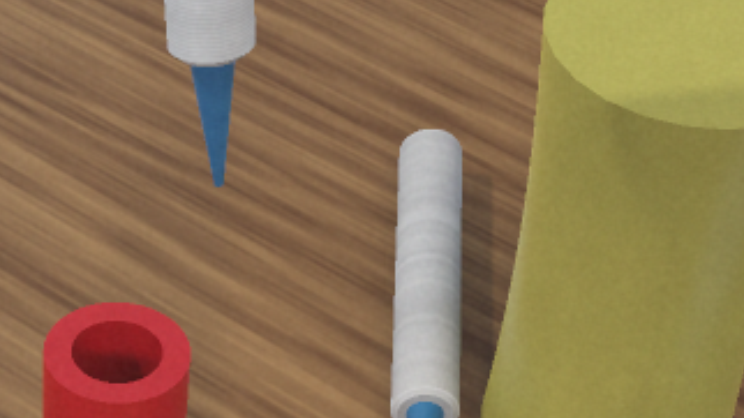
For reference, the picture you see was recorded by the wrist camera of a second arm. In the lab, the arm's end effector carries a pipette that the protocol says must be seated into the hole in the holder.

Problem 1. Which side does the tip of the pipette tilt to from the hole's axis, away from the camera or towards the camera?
Towards
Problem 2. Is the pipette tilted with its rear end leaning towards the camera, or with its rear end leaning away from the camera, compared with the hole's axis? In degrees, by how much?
Away, 9°
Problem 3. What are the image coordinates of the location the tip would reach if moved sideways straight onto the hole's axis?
(122, 227)
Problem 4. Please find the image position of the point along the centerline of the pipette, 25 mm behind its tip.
(209, 4)
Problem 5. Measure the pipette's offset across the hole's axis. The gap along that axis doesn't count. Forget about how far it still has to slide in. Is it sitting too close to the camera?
No
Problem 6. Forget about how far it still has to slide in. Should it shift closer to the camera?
Yes
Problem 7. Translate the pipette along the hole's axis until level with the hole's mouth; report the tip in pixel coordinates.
(208, 308)
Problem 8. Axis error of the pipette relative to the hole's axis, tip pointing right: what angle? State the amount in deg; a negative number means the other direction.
6
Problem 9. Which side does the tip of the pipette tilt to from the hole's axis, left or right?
Right
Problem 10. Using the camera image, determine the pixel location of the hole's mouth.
(117, 351)
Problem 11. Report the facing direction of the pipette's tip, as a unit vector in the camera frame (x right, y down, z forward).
[0.11, 0.78, 0.62]
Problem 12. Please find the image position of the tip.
(218, 184)
